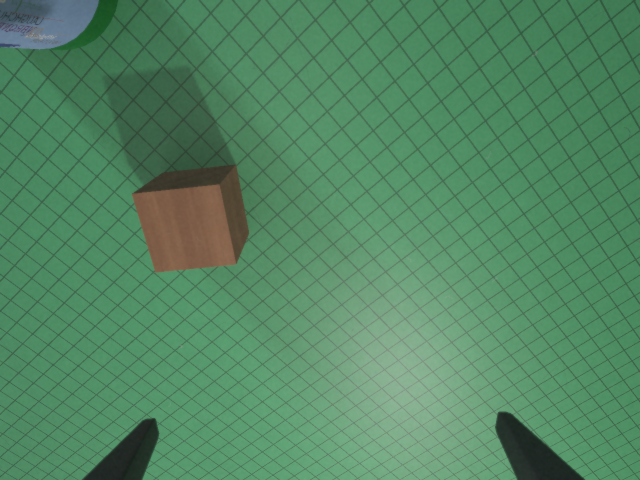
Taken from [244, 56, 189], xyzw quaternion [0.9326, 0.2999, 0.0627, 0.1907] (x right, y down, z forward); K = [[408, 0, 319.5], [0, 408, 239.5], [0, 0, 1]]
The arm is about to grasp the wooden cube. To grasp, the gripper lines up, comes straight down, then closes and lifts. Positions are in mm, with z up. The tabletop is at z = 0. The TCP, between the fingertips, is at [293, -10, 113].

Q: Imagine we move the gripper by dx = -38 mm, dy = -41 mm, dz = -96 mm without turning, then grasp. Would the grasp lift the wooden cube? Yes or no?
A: No

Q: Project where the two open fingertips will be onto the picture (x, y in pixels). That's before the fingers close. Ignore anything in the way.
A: [118, 279] and [296, 275]

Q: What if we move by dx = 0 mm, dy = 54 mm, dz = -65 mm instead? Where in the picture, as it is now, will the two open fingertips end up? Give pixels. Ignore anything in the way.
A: [292, 186] and [531, 181]

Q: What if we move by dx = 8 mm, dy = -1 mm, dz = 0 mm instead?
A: [185, 441] and [517, 434]
